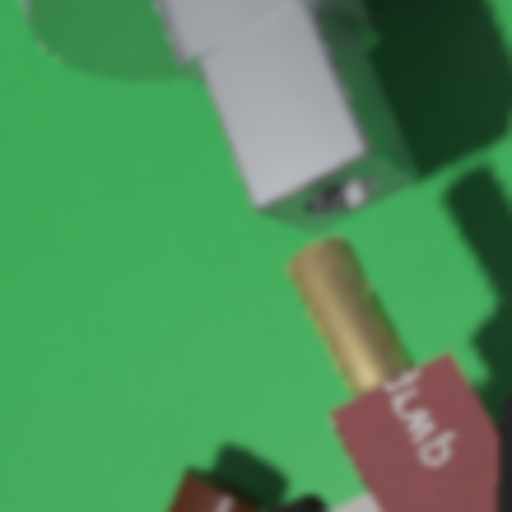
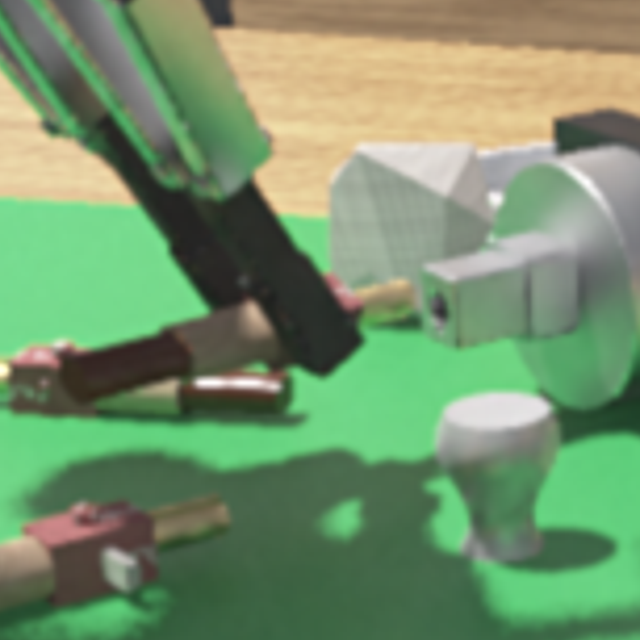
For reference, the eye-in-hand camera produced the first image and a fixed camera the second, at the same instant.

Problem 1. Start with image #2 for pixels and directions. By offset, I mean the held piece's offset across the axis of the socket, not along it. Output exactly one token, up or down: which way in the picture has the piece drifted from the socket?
up
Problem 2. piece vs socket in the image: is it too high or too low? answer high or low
high
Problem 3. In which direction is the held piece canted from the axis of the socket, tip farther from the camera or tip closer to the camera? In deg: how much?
5° farther
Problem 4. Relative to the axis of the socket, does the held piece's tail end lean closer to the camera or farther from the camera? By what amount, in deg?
5° closer
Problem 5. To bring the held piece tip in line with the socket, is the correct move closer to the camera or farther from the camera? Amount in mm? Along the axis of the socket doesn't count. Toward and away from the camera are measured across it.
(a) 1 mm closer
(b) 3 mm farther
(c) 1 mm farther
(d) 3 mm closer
d
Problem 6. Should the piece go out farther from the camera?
No
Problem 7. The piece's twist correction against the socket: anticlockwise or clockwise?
The twist correction is anticlockwise.
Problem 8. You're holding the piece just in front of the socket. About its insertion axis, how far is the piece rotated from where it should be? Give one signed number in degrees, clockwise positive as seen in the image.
+21°
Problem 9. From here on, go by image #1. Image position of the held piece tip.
[316, 253]
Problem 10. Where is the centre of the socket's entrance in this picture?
[340, 197]
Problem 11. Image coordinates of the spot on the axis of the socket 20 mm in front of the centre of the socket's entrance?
[417, 376]
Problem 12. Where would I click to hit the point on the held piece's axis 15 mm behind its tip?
[385, 385]
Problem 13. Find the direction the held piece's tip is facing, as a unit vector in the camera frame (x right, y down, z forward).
[-0.50, -0.81, 0.32]
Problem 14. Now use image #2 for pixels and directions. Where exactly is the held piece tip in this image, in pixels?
[407, 295]
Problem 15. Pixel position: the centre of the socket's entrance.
[438, 308]
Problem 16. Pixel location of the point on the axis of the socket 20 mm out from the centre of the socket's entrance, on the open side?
[354, 328]
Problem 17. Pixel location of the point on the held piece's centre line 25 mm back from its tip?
[305, 321]
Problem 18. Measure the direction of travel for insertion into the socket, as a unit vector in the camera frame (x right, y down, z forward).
[0.74, -0.16, 0.66]
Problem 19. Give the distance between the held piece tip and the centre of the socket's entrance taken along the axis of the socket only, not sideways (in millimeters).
5
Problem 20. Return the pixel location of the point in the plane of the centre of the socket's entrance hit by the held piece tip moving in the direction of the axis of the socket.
[428, 291]
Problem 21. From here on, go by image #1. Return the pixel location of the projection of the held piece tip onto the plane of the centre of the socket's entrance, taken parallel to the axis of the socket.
[298, 208]
